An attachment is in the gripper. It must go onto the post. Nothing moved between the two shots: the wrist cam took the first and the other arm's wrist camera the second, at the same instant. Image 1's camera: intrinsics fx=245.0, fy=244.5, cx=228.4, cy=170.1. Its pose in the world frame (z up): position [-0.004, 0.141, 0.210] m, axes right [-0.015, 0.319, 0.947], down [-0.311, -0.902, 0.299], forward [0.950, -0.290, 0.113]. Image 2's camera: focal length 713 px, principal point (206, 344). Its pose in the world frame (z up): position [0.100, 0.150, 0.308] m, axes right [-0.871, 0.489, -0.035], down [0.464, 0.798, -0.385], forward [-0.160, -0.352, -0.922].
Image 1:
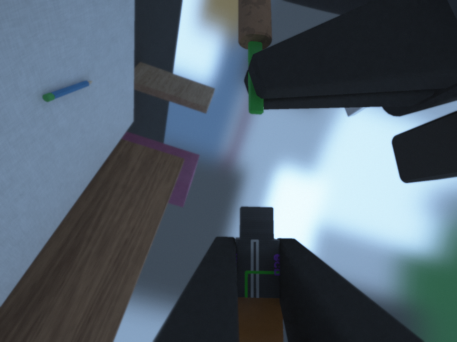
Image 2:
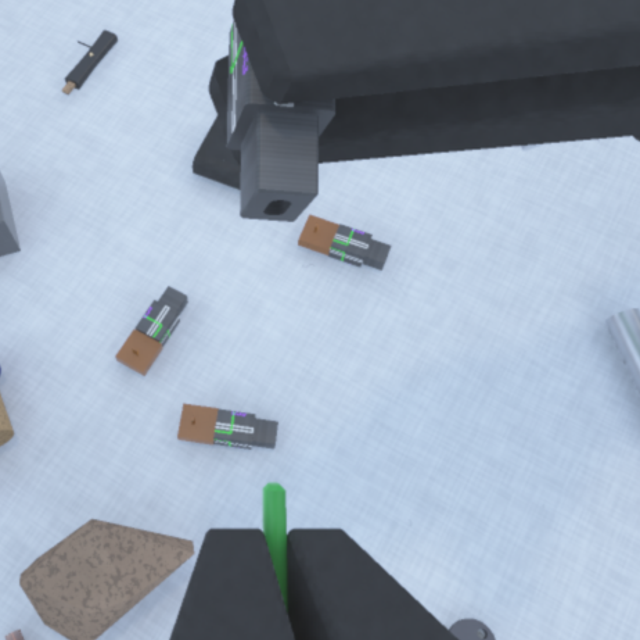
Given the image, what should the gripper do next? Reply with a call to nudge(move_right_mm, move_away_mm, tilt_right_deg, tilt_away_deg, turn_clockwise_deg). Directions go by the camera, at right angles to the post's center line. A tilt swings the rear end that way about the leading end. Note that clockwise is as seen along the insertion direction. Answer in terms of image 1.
nudge(0.6, 1.0, 1, 2, 8)
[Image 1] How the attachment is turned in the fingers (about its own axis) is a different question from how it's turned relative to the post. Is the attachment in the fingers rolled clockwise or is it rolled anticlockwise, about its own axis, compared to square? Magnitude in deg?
0°
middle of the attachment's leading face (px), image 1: (256, 207)
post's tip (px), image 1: (256, 113)
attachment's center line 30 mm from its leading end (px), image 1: (256, 304)
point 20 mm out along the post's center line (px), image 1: (257, 167)
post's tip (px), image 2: (274, 483)
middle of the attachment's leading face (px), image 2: (277, 207)
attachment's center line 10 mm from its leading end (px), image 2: (277, 132)
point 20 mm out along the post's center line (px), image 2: (272, 317)
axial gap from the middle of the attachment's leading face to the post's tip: 34.1 mm
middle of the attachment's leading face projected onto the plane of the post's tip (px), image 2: (280, 483)
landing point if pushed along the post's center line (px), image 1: (254, 112)
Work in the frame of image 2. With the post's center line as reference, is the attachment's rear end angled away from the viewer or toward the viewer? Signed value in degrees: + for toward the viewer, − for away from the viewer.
-1
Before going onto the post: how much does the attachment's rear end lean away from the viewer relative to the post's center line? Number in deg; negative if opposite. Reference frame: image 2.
+1
